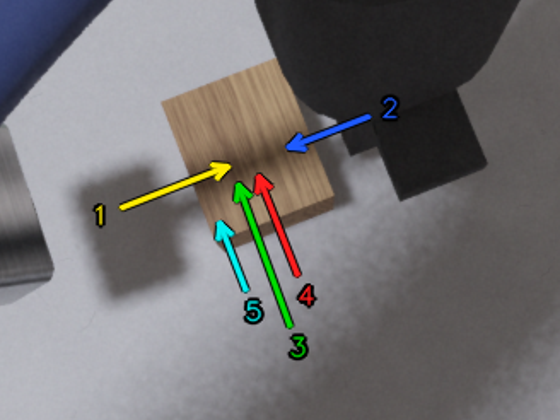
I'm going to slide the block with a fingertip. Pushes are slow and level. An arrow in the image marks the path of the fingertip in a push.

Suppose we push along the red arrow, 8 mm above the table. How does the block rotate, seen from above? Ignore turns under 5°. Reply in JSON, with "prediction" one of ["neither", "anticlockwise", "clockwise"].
{"prediction": "neither"}

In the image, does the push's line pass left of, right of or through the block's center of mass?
Through it

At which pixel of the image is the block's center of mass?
[250, 158]

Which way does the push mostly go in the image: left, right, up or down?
up

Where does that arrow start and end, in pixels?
From [297, 274] to [258, 176]
